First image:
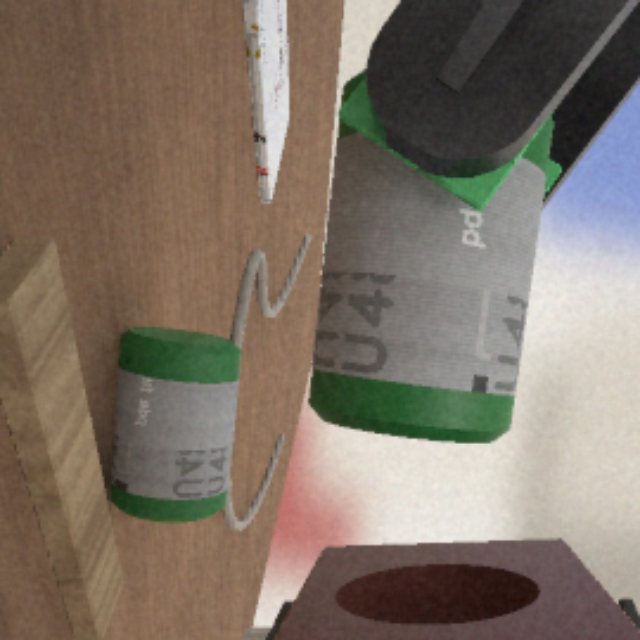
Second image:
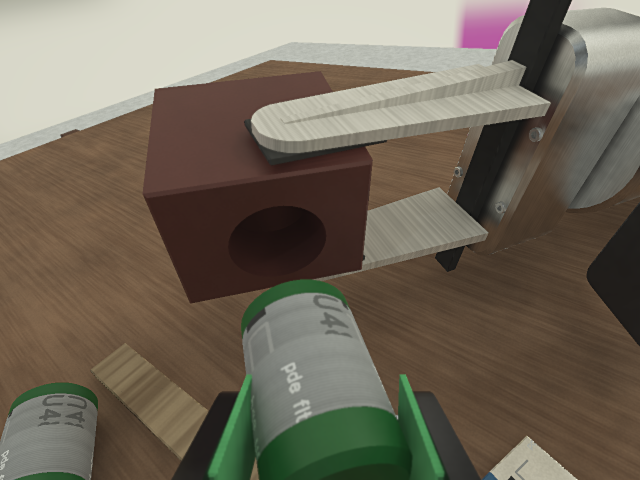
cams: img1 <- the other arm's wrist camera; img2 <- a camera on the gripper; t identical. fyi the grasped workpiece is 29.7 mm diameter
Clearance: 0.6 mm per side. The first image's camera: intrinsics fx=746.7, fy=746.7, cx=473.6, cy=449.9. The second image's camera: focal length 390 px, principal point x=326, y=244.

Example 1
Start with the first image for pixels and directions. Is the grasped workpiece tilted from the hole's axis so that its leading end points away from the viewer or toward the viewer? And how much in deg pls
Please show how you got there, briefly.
If it were straight, the grasped workpiece would be seen about 86° from end-on
It's seen about 85° from end-on
Its rear end leans 86 - 85 = 1° toward the viewer, so its leading end points away from the viewer
Answer: Away, 1°
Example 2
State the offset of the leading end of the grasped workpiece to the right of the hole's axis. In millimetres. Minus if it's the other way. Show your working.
Leading end at x=409, y=428, hole at x=438, y=590
Gap along the axis ≈ 24.7 mm
Pushed straight in, it lands at x=413, y=591
Its miss has a component of 24.6 px to the left
Scale that way ≈ 6.63 px/mm
Offset = 24.6 / 6.63 = 3.7 mm
Answer: -3.7
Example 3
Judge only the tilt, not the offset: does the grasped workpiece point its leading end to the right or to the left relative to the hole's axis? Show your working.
Leading end at x=409, y=428
30 mm back along its center line: x=435, y=221
If it were straight, that would be at x=403, y=219
The difference has a component of 31.6 px to the right
At about 7.01 px/mm, that's 31.6 / 7.01 = 4.5 mm
Its rear end leans asin(4.5 / 30) = 9° that way, so its leading end points to the left
Answer: Left
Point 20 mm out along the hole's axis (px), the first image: x=435, y=459
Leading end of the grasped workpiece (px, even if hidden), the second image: x=294, y=315
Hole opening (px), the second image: x=278, y=244
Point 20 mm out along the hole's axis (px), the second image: x=290, y=294
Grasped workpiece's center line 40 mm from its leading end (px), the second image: x=333, y=461
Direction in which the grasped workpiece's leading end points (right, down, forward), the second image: [-0.26, -0.58, 0.77]
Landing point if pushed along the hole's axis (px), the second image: x=279, y=252
